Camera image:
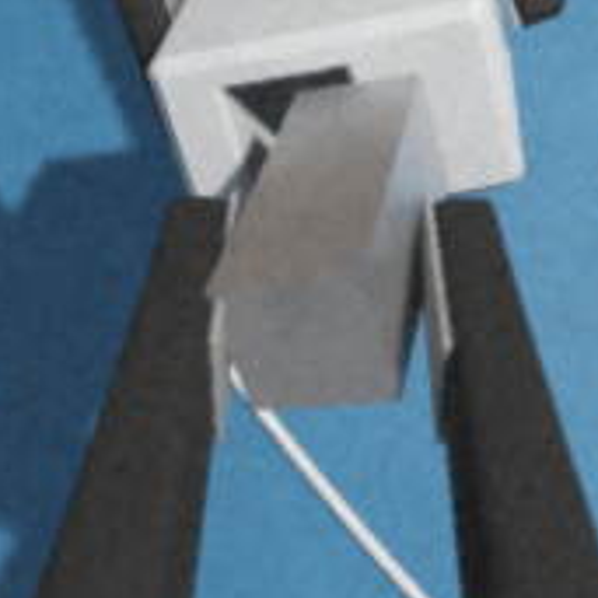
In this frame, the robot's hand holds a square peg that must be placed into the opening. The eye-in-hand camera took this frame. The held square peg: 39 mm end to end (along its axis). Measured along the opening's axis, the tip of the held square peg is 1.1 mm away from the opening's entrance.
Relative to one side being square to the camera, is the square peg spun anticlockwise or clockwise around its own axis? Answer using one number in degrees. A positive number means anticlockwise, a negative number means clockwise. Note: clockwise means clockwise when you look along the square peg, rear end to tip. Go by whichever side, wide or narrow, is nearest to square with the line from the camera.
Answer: +30

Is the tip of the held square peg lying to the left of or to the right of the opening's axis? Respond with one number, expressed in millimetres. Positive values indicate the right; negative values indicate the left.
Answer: +9

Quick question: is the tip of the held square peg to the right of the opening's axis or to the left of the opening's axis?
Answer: right

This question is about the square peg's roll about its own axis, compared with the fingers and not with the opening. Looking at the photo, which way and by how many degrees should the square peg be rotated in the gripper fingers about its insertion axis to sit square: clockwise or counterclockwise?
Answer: clockwise, 16°

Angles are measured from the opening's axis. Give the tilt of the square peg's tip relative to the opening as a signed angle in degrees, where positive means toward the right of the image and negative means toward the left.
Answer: +6°

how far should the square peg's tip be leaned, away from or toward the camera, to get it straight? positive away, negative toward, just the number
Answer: +3°

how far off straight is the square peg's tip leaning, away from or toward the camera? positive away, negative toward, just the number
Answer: -3°

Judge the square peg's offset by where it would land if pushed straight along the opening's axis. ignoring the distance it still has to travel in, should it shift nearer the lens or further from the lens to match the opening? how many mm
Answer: further from the lens, 2 mm

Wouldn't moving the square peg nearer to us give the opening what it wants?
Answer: No
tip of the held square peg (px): (374, 136)
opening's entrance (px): (298, 136)
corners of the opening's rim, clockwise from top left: (220, 92), (344, 70), (374, 179), (254, 198)
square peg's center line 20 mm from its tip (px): (342, 233)
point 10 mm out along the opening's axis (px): (288, 179)
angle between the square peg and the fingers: 12 deg
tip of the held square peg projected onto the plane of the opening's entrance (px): (375, 132)
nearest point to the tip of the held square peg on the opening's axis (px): (297, 141)
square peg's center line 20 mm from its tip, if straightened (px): (365, 229)
